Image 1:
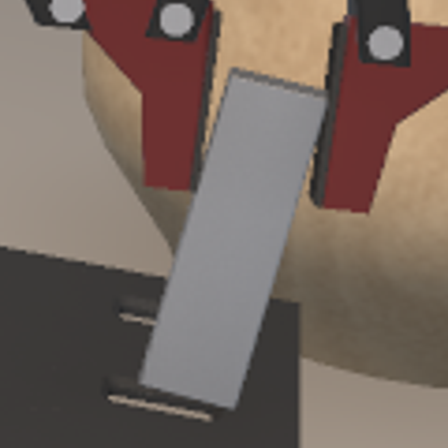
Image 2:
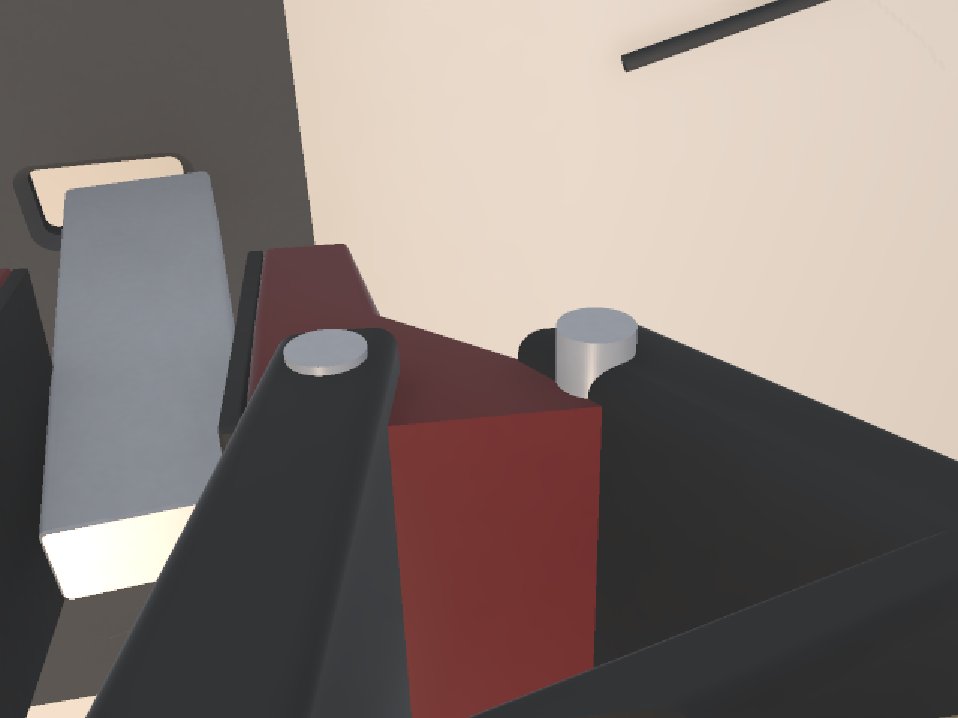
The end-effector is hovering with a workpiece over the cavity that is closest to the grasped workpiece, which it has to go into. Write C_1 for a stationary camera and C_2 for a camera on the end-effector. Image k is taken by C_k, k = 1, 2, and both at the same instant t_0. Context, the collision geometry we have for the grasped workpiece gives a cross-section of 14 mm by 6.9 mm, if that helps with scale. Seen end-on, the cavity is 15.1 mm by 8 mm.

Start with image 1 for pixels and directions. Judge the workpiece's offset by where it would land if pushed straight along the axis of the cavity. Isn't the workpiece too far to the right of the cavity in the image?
Yes

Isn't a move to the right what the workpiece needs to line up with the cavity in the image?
No

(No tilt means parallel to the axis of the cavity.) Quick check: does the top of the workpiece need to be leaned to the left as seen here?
Yes.

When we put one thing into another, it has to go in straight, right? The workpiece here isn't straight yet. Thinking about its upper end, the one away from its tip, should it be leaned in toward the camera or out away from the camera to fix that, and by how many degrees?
In toward the camera, 4.9 degrees.

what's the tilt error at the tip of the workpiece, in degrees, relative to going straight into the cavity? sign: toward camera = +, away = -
+4.9°
